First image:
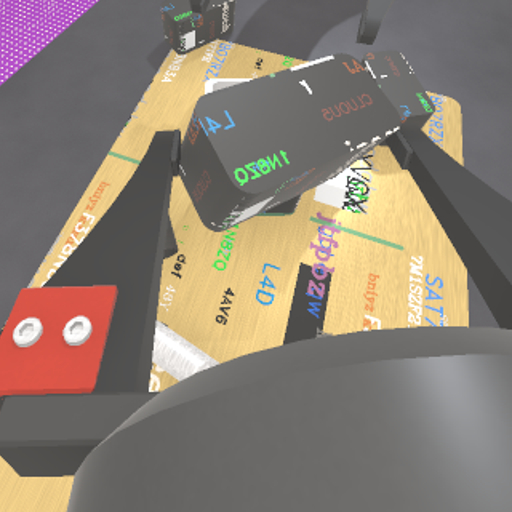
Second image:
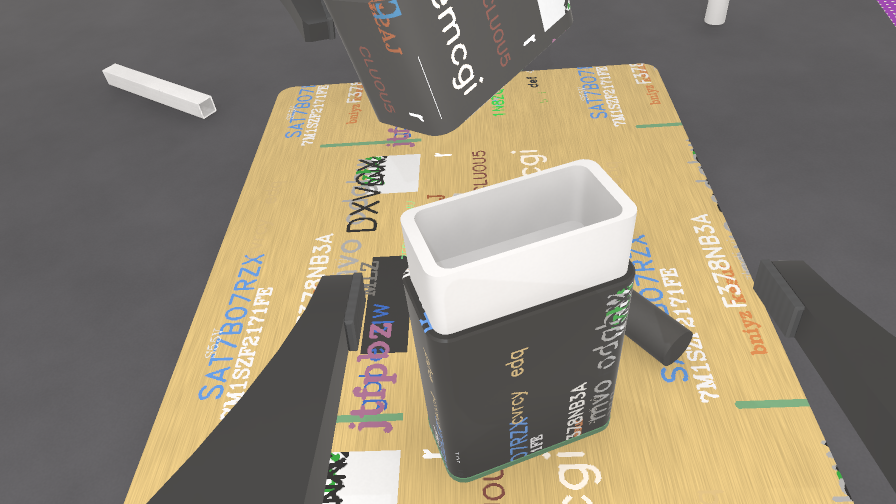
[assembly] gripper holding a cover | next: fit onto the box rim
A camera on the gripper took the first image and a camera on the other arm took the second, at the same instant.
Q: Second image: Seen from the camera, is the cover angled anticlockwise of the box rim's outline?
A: Yes
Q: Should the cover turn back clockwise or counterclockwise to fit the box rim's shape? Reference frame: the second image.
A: clockwise
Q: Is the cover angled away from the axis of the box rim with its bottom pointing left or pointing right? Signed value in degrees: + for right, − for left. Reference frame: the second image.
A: 14
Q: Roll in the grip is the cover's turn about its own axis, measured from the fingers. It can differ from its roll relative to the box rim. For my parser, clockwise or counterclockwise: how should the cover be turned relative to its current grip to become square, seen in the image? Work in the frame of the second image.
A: clockwise
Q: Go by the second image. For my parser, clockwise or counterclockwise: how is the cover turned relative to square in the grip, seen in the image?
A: counterclockwise
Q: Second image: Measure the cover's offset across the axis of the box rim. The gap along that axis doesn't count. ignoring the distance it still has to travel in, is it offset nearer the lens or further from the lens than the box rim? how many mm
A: further from the lens, 39.9 mm
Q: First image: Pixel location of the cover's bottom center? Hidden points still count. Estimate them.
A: [263, 164]
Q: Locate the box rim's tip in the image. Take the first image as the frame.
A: [265, 100]
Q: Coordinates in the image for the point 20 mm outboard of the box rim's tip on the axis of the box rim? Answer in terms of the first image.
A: [272, 67]
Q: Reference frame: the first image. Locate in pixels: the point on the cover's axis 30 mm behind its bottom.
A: [300, 118]
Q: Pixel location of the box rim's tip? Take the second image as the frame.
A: [517, 213]
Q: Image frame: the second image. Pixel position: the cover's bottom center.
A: [476, 68]
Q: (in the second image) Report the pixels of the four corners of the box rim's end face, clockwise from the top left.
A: [396, 212], [591, 156], [643, 213], [428, 281]
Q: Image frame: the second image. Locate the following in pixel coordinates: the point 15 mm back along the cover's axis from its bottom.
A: [459, 14]
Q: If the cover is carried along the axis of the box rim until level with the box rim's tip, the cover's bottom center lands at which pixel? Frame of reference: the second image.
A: [479, 120]
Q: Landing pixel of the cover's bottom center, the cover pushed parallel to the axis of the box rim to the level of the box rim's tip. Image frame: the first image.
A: [258, 186]
